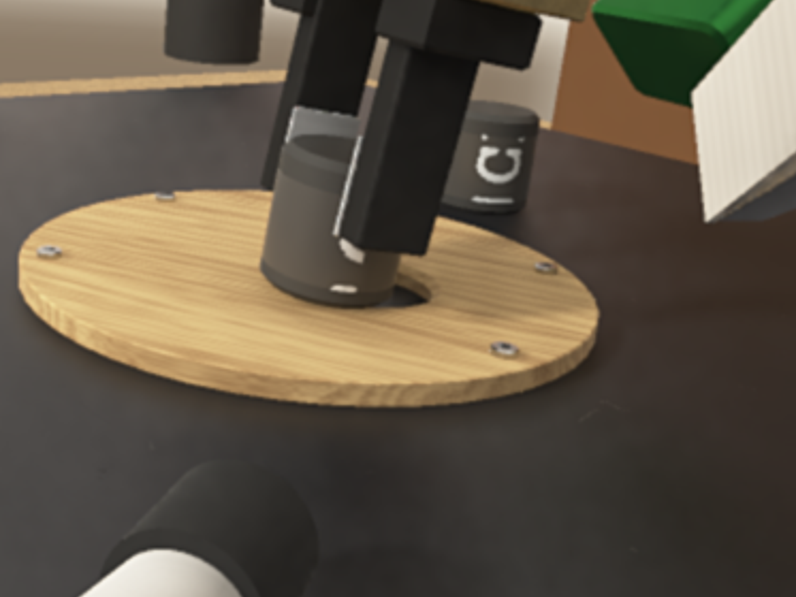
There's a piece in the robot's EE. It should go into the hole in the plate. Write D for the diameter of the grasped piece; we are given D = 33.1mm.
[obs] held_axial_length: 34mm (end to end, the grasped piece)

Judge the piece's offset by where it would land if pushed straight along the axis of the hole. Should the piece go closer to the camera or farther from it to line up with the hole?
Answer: Farther
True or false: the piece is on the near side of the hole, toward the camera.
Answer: True
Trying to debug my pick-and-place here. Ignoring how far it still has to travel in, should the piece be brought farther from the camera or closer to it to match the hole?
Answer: Farther
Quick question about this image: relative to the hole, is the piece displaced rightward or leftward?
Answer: It's displaced leftward.
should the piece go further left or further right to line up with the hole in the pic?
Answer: further right
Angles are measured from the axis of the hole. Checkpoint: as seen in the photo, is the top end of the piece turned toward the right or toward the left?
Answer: right
